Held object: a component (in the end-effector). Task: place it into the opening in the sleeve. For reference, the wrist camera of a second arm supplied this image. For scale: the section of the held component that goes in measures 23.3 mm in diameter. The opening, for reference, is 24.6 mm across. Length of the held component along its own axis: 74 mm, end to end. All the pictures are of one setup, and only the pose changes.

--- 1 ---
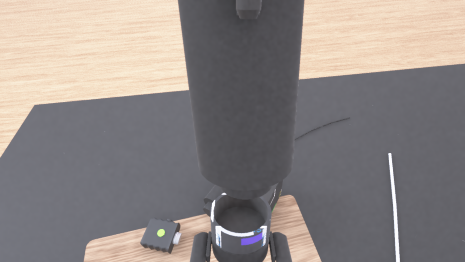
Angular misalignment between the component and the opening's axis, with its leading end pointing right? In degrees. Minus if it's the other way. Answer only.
3
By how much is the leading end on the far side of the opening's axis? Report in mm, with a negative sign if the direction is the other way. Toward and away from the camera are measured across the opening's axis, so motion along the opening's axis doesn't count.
-1
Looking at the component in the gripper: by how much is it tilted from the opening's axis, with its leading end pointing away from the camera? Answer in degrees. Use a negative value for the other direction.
-2
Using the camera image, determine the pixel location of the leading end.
(245, 180)
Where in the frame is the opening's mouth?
(240, 210)
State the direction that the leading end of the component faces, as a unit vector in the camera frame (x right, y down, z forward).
[0.04, 0.89, 0.45]

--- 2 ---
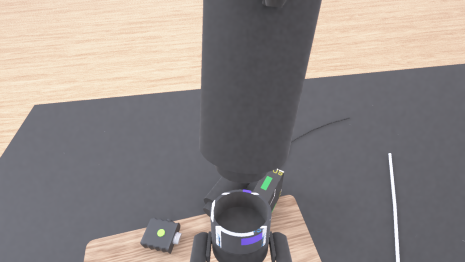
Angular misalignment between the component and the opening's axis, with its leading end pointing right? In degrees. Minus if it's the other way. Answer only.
-5
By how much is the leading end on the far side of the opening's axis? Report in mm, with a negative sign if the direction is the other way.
6
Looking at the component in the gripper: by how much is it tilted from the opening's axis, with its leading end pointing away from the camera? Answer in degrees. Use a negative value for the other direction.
-2
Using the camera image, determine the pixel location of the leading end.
(241, 166)
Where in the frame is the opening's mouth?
(240, 210)
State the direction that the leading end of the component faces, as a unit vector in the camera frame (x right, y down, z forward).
[-0.08, 0.88, 0.47]

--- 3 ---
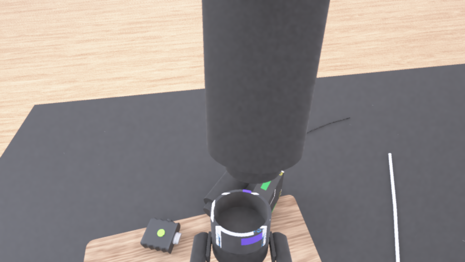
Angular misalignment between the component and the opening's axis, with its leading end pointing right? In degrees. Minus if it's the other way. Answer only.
-1
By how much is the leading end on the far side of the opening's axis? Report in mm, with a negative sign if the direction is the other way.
0
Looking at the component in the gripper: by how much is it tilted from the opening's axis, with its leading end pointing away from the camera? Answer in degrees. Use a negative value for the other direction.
-1
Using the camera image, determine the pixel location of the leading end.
(253, 165)
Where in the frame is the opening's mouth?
(240, 210)
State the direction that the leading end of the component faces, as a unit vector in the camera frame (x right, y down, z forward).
[-0.02, 0.88, 0.48]

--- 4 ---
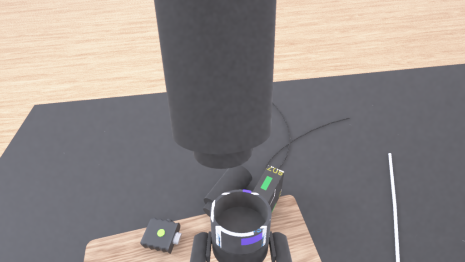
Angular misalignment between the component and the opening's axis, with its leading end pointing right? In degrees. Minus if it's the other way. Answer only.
1
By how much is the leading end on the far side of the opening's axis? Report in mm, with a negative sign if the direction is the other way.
0
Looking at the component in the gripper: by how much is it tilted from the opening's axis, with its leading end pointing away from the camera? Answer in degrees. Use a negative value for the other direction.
-4
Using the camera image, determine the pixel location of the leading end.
(223, 153)
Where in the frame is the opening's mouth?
(240, 210)
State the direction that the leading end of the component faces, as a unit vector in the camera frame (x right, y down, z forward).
[0.02, 0.90, 0.43]

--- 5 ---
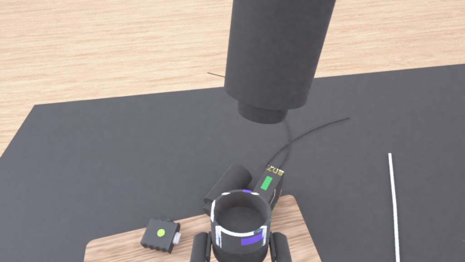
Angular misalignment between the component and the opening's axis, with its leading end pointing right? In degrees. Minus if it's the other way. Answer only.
-7
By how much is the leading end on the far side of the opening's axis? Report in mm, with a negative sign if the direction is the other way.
24
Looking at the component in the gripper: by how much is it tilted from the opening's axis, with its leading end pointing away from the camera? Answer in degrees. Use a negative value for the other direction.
0
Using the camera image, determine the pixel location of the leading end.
(261, 112)
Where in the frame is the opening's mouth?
(240, 210)
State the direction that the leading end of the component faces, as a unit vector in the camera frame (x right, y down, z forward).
[-0.12, 0.86, 0.50]

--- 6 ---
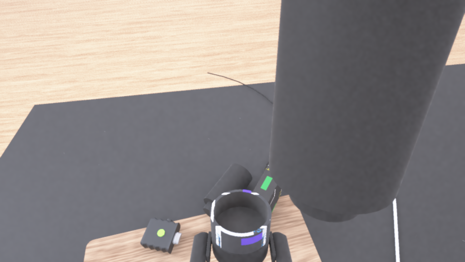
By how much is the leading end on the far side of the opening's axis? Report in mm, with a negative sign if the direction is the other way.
-16
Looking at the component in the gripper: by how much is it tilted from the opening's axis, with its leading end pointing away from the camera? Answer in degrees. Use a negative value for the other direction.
-2
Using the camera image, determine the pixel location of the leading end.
(323, 196)
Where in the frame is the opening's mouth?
(240, 210)
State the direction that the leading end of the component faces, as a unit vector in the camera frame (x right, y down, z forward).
[0.00, 0.89, 0.46]

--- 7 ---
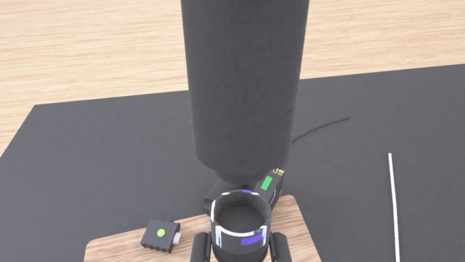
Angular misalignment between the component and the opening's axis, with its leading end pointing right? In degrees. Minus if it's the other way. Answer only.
0
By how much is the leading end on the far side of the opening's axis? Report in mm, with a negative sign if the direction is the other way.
0
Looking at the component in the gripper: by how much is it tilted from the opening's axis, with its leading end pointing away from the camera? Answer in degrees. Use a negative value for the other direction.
0
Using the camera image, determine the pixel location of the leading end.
(241, 166)
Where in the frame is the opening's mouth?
(240, 210)
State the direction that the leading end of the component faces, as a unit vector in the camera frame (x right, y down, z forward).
[0.00, 0.87, 0.49]

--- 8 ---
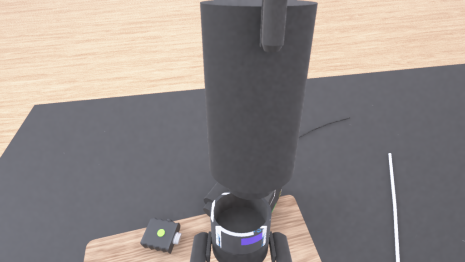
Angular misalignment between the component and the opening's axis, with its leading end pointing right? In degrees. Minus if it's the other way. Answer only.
0
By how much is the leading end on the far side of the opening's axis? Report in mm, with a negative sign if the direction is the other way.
8
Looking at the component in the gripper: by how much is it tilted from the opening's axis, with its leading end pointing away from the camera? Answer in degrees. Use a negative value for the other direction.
0
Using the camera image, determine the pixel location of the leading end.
(250, 182)
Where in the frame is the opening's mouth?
(240, 210)
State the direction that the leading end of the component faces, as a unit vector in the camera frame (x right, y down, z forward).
[0.00, 0.87, 0.49]
